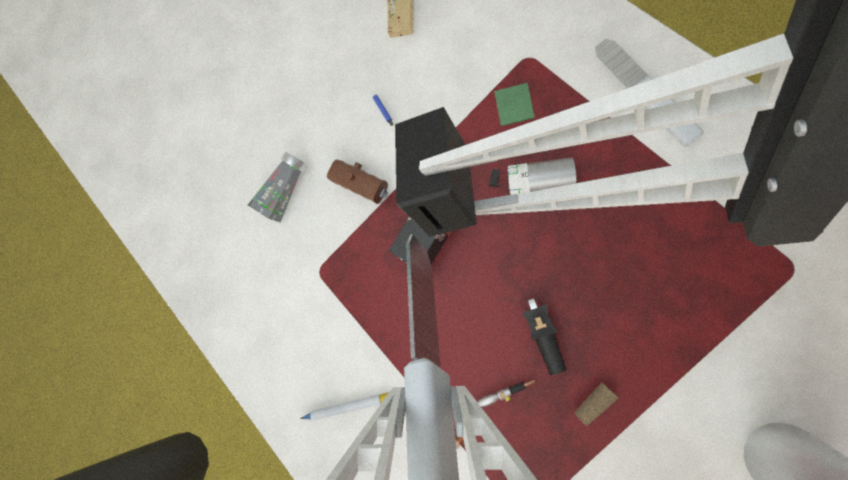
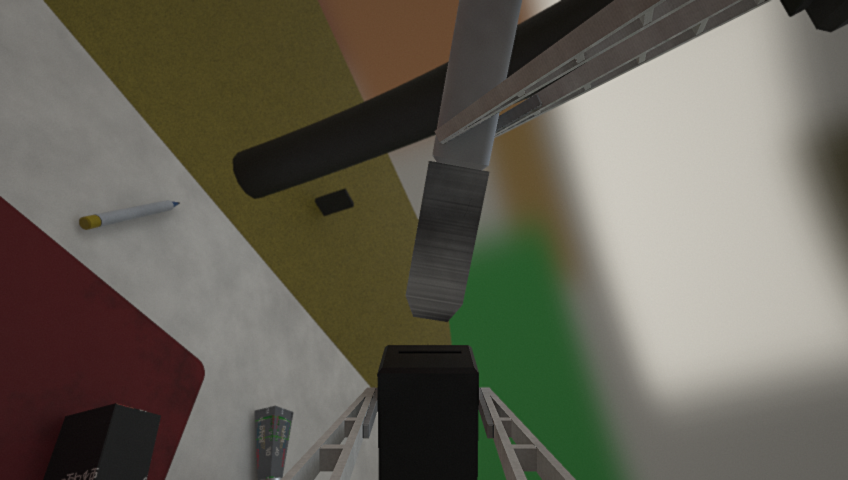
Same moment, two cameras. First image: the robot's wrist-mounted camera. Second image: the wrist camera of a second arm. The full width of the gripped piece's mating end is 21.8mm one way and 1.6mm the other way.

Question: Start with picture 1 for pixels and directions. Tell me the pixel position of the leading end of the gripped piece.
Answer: (418, 242)
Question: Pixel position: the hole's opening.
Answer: (431, 218)
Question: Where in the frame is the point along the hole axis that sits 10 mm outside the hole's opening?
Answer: (432, 238)
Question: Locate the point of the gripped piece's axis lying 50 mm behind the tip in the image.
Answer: (425, 346)
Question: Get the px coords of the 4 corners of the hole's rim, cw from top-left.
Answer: (417, 207), (423, 205), (443, 228), (438, 229)
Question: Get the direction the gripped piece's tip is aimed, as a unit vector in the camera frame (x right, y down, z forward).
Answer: [-0.07, -0.79, 0.61]
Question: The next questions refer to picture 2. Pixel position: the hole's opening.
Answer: (429, 351)
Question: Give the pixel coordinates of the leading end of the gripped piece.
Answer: (430, 319)
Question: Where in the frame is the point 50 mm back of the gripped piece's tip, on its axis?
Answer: (454, 189)
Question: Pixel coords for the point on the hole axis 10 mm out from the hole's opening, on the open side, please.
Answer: (429, 325)
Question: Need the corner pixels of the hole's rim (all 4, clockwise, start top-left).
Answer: (399, 350), (460, 350), (461, 353), (398, 353)
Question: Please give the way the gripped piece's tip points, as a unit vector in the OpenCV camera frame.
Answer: [-0.17, 0.96, 0.21]
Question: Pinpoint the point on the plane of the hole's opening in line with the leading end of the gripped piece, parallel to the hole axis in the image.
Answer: (430, 345)
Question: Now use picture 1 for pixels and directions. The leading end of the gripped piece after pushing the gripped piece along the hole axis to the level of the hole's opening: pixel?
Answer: (417, 221)
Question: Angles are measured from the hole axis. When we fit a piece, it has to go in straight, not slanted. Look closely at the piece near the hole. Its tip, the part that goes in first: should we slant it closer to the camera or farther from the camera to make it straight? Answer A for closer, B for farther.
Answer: A
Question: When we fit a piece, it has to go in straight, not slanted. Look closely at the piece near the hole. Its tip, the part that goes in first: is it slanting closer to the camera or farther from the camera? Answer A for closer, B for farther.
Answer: B
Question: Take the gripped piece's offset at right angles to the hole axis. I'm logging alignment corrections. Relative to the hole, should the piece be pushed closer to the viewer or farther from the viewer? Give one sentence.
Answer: It should be pushed closer to the viewer.
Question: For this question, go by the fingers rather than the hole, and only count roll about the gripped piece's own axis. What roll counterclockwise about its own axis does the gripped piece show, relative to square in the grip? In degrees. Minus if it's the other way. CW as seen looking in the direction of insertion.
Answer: 26
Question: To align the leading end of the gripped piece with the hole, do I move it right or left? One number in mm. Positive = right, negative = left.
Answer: 6
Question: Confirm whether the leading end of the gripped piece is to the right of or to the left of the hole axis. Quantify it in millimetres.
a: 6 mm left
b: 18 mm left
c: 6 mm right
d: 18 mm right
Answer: a
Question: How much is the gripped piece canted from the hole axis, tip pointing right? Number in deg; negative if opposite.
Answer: -1
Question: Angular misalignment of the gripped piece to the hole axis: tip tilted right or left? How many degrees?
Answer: Left, 1°
